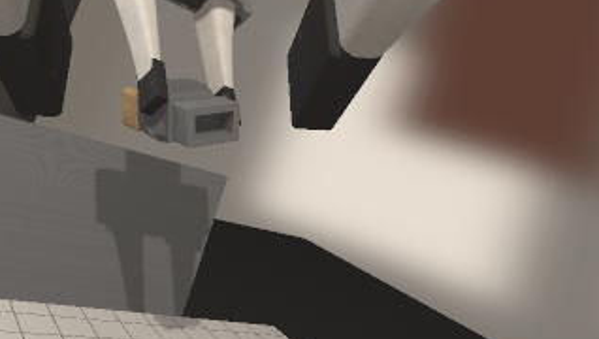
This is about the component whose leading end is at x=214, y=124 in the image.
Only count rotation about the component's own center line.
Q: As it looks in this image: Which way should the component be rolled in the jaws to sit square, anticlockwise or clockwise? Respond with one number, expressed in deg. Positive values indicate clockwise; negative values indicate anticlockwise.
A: 22
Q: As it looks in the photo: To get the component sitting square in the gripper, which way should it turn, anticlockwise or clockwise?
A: clockwise
